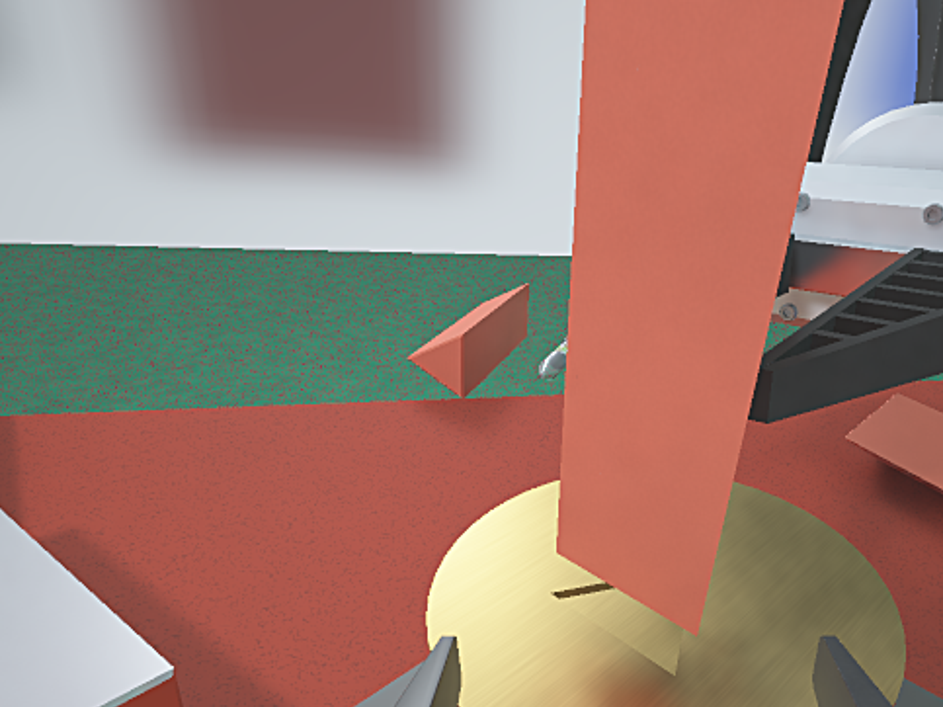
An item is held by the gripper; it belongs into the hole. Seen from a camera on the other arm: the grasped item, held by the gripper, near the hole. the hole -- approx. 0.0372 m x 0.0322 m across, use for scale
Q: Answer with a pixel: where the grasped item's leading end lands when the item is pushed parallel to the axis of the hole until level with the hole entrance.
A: (646, 612)

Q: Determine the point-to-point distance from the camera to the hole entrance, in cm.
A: 17.4 cm

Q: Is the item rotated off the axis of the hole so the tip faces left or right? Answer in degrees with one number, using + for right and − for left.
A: -3

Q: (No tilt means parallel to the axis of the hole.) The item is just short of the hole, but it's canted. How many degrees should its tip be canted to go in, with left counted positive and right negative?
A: -3°

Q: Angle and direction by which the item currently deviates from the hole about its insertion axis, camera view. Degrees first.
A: 6° counterclockwise

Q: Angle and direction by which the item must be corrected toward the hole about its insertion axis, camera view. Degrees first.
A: 6° clockwise

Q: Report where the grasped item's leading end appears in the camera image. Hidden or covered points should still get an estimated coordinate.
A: (650, 569)

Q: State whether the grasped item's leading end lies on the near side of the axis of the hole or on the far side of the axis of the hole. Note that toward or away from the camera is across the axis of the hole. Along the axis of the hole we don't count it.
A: near side

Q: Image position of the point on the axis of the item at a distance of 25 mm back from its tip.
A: (664, 480)

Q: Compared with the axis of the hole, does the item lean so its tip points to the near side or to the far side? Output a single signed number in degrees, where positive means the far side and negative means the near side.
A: 4

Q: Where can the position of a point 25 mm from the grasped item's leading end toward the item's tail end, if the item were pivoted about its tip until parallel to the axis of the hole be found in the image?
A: (657, 474)
